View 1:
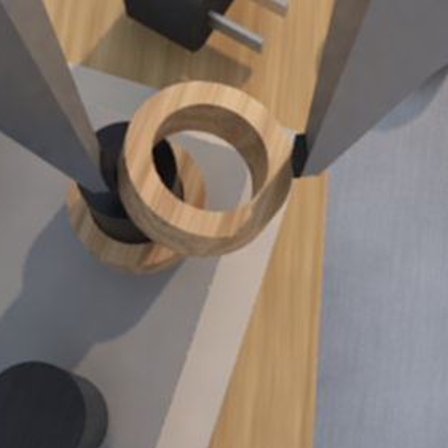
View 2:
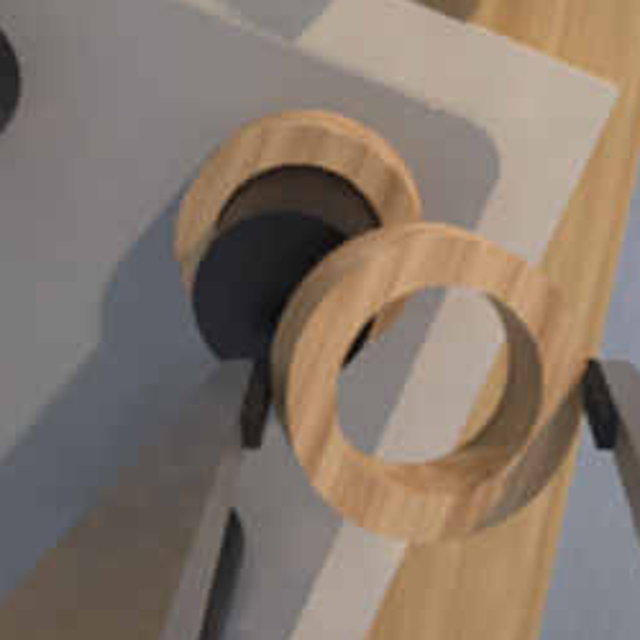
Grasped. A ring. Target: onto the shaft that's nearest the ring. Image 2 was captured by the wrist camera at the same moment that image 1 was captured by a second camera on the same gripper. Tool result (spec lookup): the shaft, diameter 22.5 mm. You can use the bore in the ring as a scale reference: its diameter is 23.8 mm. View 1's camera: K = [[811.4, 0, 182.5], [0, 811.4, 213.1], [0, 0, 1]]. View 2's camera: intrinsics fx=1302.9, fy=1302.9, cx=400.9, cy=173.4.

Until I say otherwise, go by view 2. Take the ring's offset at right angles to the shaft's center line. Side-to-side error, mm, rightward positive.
16.2 mm
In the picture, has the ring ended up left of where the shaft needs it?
No
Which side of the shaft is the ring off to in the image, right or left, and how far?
Right, 16.2 mm
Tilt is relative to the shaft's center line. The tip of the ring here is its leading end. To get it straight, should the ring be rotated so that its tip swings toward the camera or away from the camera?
Toward the camera
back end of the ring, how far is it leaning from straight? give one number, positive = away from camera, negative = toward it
-9°
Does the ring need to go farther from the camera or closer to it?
Closer to the camera, by 3.9 mm.
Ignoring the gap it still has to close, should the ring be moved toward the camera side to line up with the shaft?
Yes
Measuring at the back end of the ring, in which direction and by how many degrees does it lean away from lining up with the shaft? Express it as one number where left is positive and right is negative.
-14°
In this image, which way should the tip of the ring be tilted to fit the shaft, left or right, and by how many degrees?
Right, 14 degrees
